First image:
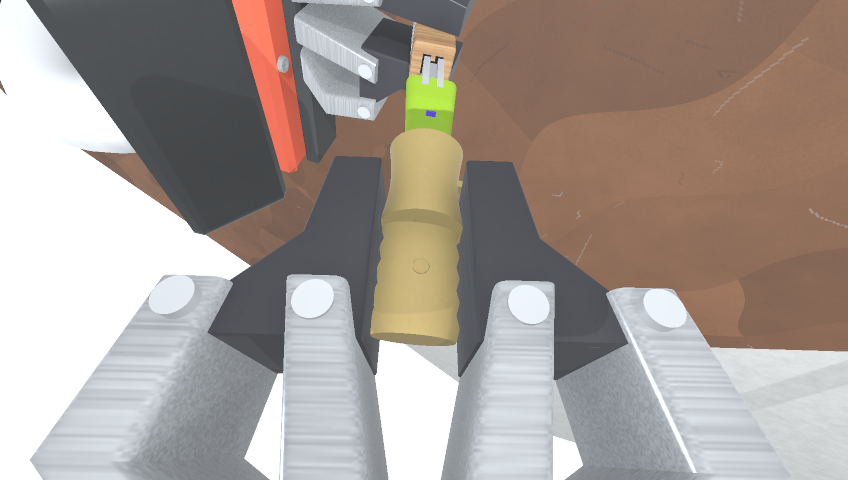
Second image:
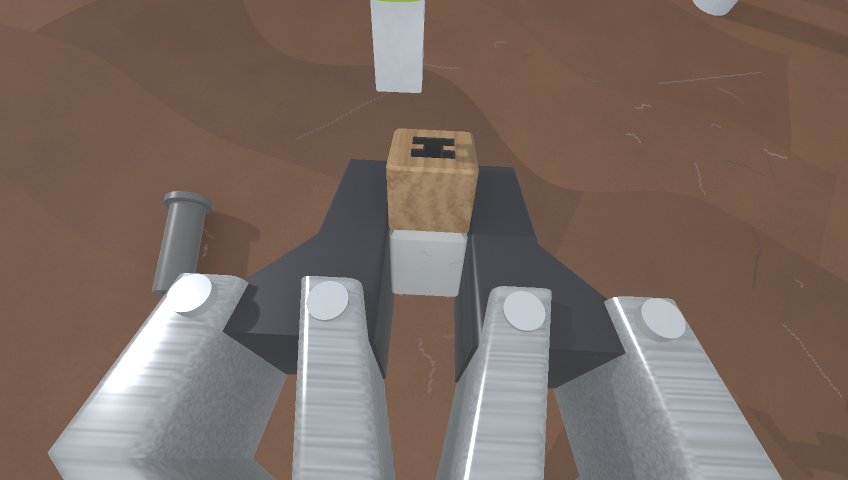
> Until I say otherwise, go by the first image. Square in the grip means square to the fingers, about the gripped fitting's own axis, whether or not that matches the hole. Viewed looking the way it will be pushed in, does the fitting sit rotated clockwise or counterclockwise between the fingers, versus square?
clockwise

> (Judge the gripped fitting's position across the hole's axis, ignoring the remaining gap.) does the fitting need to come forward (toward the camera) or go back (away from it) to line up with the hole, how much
back, 4.2 mm

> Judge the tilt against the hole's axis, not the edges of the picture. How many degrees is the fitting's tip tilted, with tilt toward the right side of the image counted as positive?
2°
